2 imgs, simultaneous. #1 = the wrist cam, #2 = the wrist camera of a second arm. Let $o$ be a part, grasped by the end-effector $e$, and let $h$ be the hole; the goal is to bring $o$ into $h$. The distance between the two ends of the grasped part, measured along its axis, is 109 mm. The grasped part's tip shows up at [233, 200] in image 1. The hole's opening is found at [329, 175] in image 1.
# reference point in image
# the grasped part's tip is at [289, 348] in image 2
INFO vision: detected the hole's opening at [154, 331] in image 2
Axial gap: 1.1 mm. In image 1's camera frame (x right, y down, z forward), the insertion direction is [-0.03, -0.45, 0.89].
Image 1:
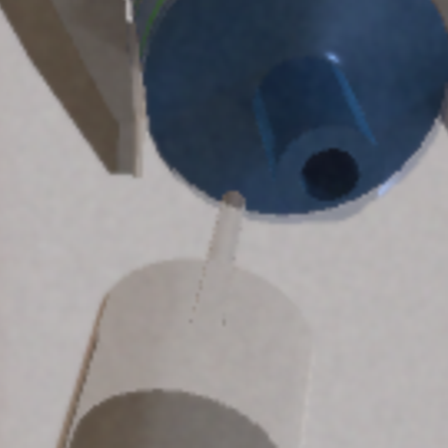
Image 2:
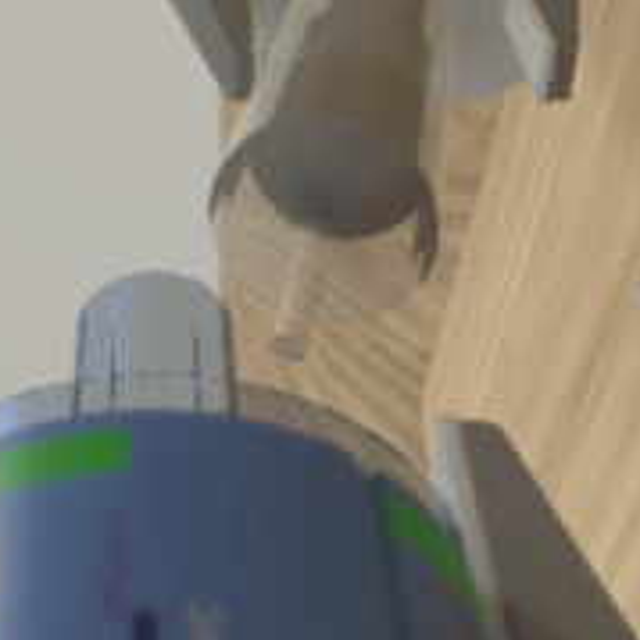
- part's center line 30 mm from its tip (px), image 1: [195, 380]
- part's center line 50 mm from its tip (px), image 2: [347, 124]
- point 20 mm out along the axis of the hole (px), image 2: [154, 185]
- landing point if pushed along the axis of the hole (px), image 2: [290, 357]
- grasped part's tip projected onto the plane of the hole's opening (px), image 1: [232, 196]
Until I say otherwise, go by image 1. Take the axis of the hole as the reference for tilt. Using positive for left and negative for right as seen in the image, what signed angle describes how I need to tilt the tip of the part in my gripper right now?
16°
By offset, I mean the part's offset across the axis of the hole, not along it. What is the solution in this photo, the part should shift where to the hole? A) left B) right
B
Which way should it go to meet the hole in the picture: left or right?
Right
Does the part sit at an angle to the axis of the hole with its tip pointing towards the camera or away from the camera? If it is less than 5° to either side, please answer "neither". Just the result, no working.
towards
